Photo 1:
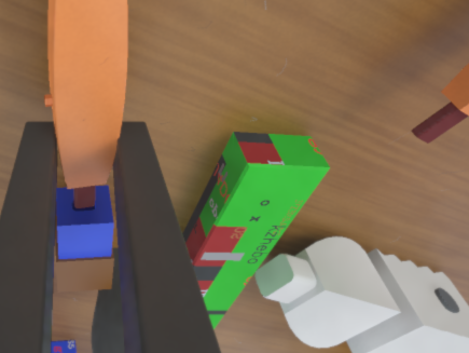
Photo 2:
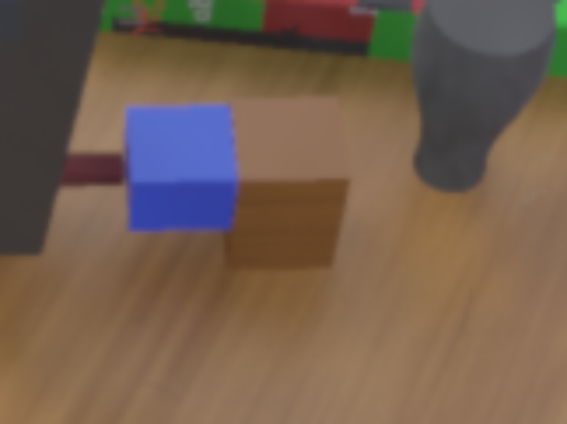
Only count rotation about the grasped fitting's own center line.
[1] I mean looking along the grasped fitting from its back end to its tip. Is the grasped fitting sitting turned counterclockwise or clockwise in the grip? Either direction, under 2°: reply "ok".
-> Counterclockwise
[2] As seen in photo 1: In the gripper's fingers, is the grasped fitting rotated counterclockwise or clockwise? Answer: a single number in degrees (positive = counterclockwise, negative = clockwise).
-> +9
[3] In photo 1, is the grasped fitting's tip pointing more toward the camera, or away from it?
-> Away
